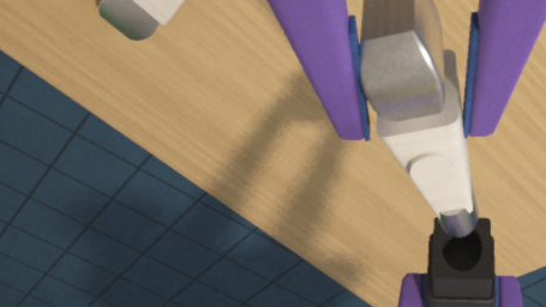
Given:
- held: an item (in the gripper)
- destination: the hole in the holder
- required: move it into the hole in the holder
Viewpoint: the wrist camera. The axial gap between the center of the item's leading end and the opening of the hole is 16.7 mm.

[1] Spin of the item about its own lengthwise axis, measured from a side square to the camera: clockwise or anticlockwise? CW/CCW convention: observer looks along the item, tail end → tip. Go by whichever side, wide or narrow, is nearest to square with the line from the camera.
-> clockwise
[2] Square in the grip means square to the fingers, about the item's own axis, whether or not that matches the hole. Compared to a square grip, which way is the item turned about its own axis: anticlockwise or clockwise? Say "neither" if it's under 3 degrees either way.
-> neither
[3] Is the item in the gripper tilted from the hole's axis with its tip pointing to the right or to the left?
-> right
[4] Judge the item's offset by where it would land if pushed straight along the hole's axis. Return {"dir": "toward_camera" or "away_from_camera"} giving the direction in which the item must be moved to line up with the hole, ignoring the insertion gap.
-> {"dir": "away_from_camera"}
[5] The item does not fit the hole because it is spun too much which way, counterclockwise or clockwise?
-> counterclockwise
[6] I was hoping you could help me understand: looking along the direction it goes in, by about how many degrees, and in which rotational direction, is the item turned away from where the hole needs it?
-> 2° counterclockwise
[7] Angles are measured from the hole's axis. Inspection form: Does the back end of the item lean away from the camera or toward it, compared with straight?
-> The back end leans 5° toward the camera.
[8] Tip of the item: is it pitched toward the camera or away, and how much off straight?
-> Away, 5°
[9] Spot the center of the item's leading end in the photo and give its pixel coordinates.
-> [459, 212]
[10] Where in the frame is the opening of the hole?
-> [462, 246]
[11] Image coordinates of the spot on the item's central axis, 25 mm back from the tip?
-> [437, 148]
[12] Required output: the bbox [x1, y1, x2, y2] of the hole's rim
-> [442, 224, 482, 271]
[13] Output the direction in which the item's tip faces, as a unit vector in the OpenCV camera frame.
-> [0.26, 0.63, 0.73]
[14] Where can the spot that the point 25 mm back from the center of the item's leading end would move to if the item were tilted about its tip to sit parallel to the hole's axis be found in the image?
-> [462, 140]
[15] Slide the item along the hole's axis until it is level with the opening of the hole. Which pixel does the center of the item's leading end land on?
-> [457, 253]
